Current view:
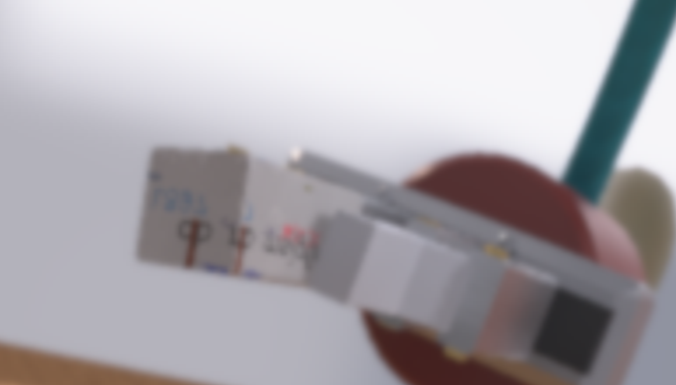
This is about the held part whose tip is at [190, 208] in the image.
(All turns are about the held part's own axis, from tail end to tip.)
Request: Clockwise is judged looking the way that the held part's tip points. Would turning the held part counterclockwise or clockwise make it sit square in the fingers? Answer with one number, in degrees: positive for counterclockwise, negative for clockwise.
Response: +14

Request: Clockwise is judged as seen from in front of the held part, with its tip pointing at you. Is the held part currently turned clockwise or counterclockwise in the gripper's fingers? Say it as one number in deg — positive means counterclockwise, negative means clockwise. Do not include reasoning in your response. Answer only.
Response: +14

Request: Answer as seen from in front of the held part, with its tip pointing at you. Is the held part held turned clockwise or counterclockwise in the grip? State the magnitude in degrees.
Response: 14 degrees counterclockwise
